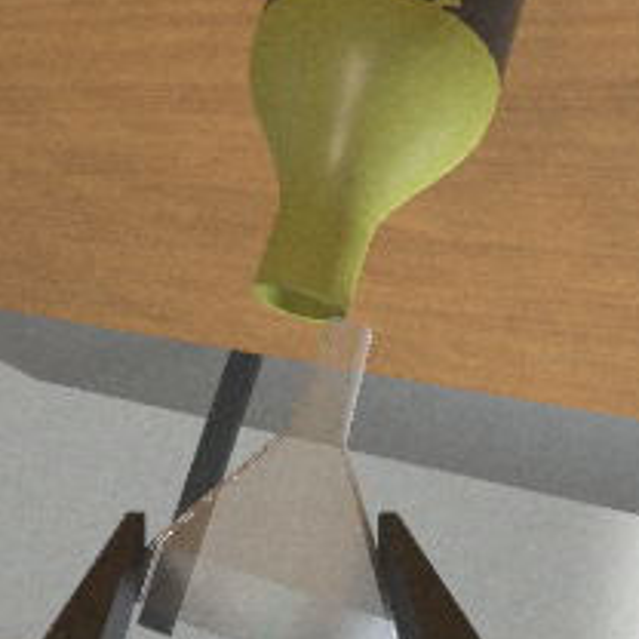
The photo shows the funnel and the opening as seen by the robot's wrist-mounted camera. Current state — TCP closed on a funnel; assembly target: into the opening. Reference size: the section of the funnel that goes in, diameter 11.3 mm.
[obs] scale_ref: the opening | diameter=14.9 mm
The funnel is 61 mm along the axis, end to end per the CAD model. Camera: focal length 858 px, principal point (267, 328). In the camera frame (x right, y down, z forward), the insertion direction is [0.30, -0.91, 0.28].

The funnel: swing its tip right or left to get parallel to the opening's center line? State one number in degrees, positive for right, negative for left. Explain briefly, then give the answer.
Tip at (350, 325)
50 mm back along its center line: (274, 575)
If it were straight, that would be at (274, 575)
The difference has a component of 0.6 px right
At about 5.49 px/mm, that's 0.6 / 5.49 = 0.1 mm
Its back end leans asin(0.1 / 50) = 0° that way
Answer: 0
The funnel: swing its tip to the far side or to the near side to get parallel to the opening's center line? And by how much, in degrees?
1° to the far side
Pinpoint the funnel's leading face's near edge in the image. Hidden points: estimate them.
(353, 319)
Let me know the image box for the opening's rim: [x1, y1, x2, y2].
[263, 287, 333, 319]
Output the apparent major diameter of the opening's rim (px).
74
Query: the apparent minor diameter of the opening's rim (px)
23
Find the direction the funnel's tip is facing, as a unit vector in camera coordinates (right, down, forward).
[0.30, -0.92, 0.26]
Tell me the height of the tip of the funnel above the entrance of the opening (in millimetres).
1.3
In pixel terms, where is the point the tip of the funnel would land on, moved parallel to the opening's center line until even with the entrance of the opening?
(352, 319)
